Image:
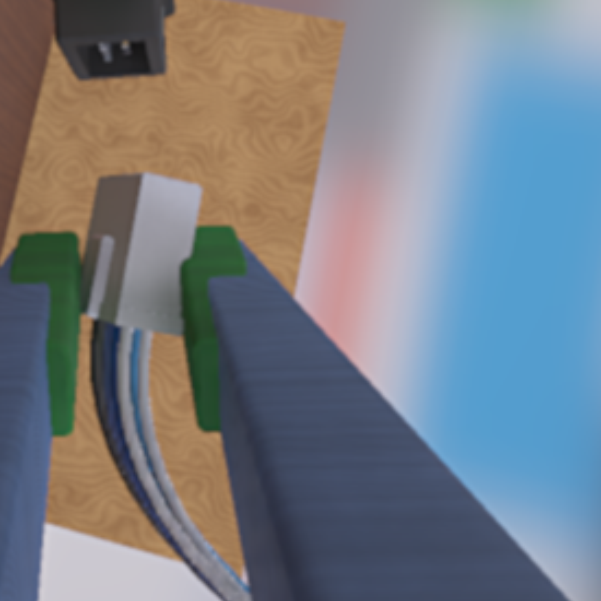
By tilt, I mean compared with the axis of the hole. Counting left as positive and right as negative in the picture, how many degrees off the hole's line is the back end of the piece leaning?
14°

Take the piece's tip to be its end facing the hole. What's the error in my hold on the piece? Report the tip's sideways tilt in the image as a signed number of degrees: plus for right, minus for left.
14°

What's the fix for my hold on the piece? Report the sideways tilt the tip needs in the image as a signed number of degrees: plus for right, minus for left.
-14°

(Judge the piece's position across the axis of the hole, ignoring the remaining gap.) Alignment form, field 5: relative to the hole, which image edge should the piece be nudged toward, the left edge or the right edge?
Left edge

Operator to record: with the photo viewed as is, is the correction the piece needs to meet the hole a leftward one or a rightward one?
Leftward

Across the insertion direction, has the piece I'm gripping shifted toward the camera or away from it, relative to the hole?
It has shifted away from the camera.
